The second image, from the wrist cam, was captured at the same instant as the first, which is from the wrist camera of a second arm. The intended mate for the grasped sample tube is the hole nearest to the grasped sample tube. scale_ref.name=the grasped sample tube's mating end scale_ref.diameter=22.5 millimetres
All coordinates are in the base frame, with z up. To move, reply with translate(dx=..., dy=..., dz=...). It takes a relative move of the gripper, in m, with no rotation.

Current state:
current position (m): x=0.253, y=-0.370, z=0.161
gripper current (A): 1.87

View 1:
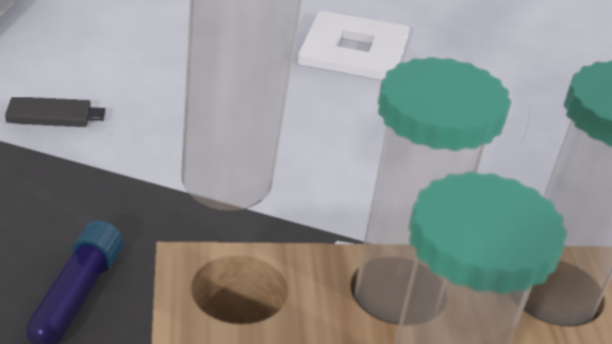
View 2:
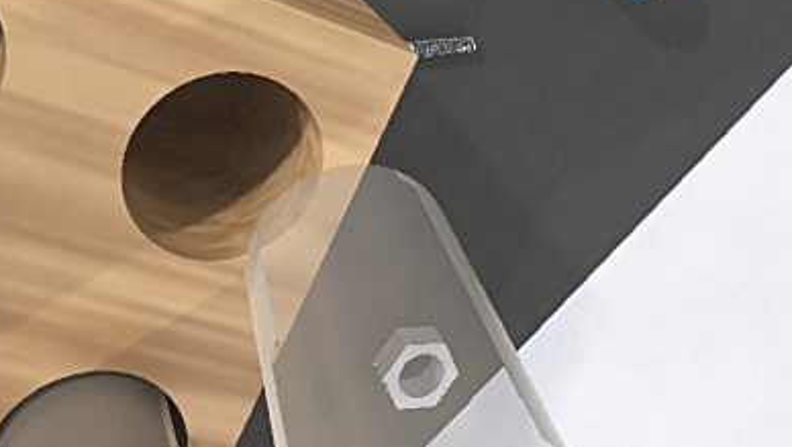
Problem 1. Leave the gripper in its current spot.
translate(dx=0.000, dy=0.000, dz=0.000)
